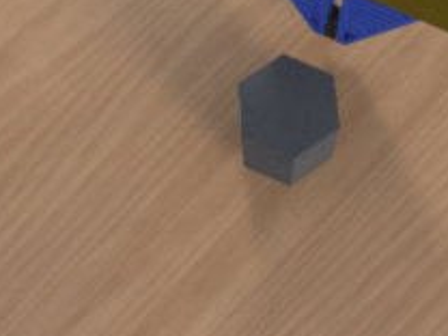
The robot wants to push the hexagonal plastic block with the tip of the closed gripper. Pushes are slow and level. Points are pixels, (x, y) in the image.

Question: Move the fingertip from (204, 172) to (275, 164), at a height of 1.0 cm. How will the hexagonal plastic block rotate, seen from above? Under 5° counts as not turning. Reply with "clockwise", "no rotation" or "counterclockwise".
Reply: counterclockwise
